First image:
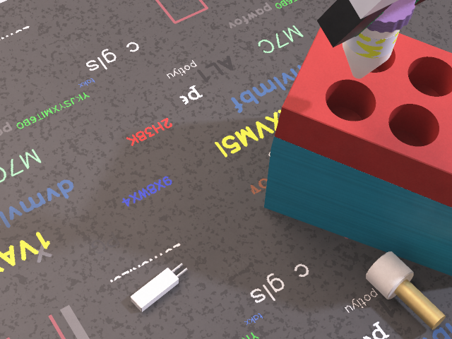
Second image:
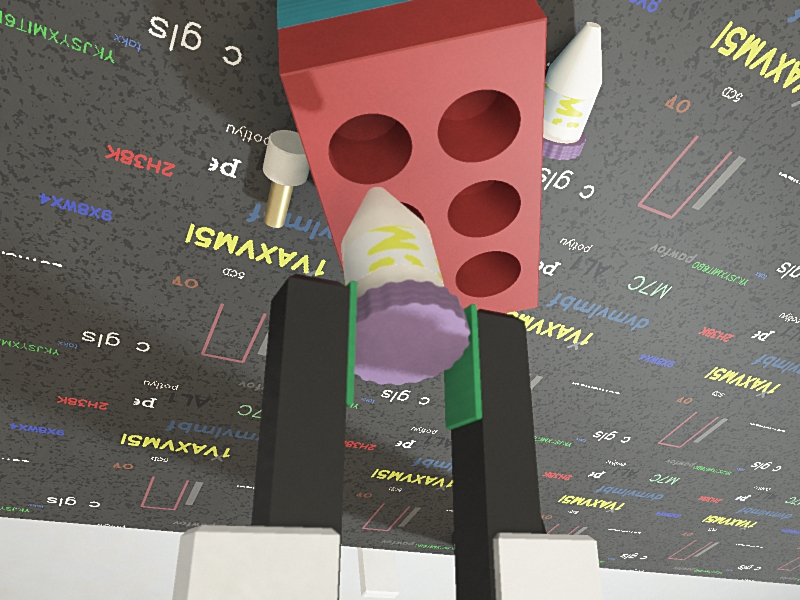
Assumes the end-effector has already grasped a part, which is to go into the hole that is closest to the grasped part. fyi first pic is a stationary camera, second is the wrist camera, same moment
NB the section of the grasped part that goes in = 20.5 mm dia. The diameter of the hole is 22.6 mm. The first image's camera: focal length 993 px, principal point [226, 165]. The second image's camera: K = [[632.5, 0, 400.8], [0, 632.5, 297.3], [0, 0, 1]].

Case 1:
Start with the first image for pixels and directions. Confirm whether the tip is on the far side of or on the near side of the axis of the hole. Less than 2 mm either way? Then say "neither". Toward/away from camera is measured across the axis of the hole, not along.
neither

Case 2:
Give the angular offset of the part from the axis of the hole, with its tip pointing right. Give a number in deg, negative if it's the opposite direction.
1

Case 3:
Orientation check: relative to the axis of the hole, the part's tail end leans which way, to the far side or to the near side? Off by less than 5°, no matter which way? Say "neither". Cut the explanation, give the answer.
neither
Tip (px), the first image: [358, 73]
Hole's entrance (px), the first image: [350, 100]
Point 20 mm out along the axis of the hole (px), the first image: [360, 72]
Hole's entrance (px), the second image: [370, 150]
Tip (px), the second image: [376, 195]
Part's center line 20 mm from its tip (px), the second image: [387, 250]
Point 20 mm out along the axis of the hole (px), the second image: [379, 198]
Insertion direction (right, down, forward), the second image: [-0.14, -0.74, 0.65]
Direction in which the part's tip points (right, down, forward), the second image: [-0.15, -0.73, 0.67]
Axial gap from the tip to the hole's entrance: 19.2 mm
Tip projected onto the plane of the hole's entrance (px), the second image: [368, 148]
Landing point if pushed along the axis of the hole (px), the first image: [348, 100]

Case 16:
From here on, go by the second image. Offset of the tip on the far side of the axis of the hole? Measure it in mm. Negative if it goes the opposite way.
-0.7
